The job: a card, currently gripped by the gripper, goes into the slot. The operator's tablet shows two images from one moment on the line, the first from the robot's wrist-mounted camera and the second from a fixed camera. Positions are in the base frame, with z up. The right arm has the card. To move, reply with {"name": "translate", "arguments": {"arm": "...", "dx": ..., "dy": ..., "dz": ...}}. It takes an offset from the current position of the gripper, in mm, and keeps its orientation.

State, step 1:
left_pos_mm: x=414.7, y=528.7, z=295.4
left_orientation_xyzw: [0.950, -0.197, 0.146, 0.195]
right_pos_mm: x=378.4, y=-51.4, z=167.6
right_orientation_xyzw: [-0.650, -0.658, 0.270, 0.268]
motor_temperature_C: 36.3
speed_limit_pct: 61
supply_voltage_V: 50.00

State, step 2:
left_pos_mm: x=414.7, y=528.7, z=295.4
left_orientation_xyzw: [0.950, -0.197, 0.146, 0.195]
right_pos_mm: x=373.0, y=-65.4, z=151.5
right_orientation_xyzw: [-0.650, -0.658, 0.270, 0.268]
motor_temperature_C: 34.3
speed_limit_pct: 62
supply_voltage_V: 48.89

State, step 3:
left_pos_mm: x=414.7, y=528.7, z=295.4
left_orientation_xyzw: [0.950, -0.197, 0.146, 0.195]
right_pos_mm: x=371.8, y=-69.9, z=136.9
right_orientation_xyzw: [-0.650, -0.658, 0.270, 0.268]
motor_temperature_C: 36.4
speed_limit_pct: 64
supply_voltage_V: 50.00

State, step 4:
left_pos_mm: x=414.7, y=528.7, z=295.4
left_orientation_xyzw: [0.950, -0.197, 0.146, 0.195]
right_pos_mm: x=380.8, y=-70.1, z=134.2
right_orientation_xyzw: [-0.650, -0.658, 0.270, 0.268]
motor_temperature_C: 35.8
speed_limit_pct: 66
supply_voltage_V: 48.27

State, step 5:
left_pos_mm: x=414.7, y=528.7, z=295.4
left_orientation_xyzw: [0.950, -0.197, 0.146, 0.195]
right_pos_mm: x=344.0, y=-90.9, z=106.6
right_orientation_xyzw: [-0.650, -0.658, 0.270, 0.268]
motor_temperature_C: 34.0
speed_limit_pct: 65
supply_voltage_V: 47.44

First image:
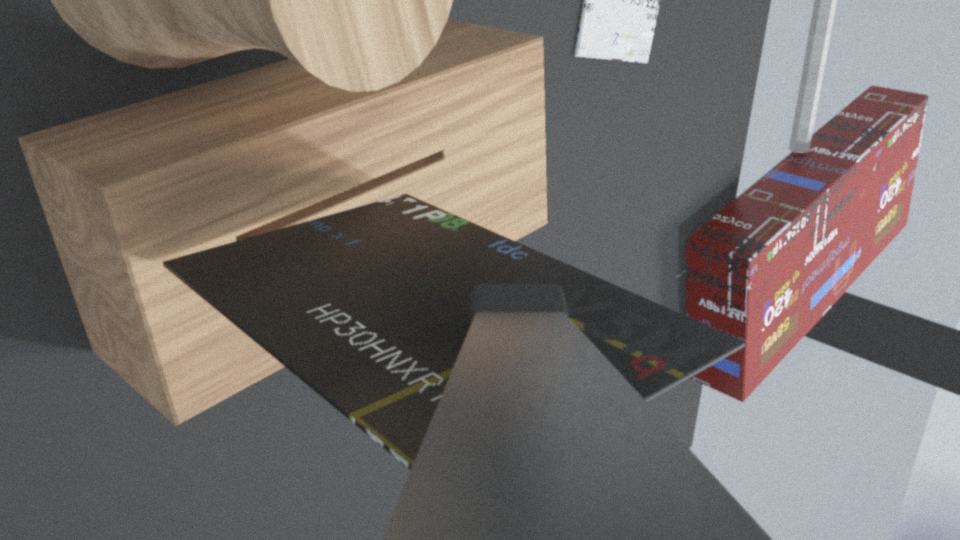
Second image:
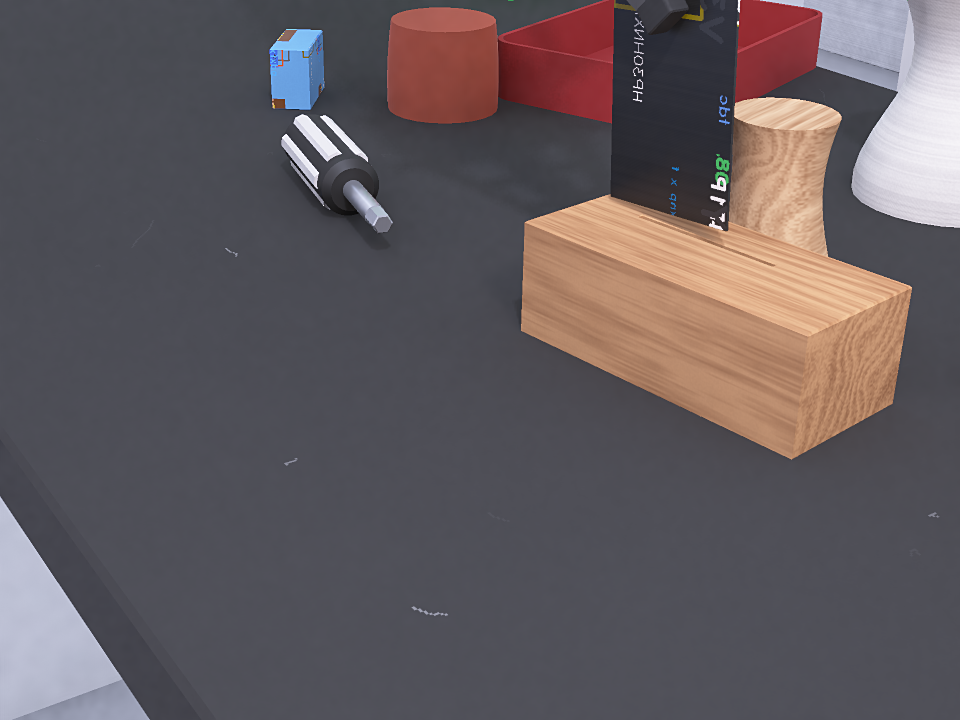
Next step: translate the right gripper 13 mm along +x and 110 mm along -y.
{"name": "translate", "arguments": {"arm": "right", "dx": 13.0, "dy": -110.0, "dz": 0.0}}
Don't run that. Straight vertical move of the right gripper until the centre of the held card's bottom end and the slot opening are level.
{"name": "translate", "arguments": {"arm": "right", "dx": 0.0, "dy": 0.0, "dz": -4.0}}
